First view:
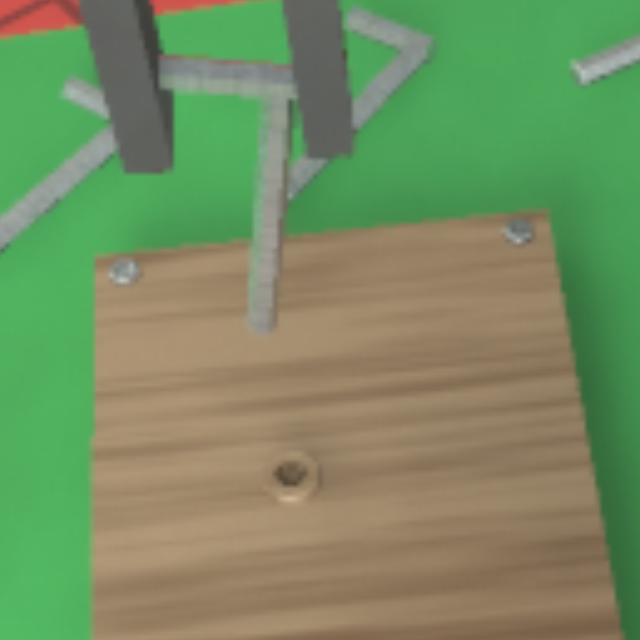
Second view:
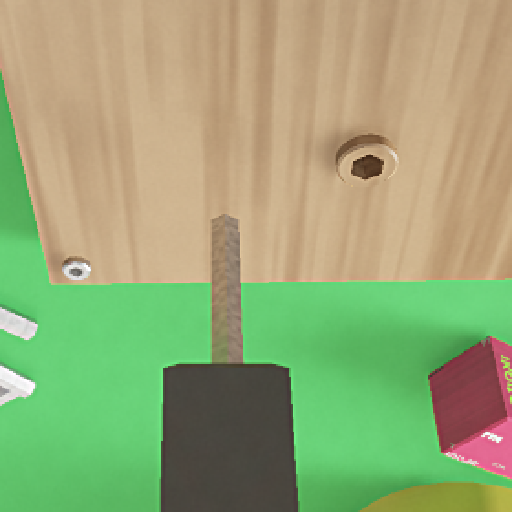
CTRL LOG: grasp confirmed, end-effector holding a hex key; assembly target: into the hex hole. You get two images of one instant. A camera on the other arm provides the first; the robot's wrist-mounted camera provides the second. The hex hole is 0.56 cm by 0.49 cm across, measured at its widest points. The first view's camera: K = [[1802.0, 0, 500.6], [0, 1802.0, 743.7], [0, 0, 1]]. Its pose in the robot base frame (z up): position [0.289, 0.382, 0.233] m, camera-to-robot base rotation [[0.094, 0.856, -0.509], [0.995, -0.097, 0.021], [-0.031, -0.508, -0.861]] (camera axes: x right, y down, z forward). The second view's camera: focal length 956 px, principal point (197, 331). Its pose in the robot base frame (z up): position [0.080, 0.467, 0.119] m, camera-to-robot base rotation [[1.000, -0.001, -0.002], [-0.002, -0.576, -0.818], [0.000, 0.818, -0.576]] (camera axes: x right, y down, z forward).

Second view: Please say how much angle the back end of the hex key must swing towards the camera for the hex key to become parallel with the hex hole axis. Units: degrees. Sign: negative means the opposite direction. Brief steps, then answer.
Tip at (224, 225)
20 mm back along its center line: (226, 312)
If it were straight, that would be at (227, 331)
The difference has a component of 16.7 px closer to the camera
At about 4.22 px/mm, that's 16.7 / 4.22 = 4.0 mm
Its back end leans asin(4.0 / 20) = 12° that way, so its tip points farther from the camera
=> -12
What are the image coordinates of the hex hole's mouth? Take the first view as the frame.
(291, 473)
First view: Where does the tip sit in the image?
(261, 326)
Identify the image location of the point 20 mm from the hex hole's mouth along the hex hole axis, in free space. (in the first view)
(273, 386)
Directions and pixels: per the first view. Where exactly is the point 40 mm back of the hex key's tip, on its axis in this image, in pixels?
(277, 120)
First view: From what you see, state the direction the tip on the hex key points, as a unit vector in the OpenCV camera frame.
[-0.17, 0.53, 0.83]
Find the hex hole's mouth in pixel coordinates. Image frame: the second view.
(367, 167)
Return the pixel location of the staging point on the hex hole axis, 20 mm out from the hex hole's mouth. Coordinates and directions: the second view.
(381, 266)
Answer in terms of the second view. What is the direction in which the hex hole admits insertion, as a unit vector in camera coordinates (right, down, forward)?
[0.00, -0.82, 0.58]
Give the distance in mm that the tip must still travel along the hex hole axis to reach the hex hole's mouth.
9.6 mm
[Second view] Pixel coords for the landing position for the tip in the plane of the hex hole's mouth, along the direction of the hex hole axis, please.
(223, 179)
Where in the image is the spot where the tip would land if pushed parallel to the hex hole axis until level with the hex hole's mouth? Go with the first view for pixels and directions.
(269, 367)
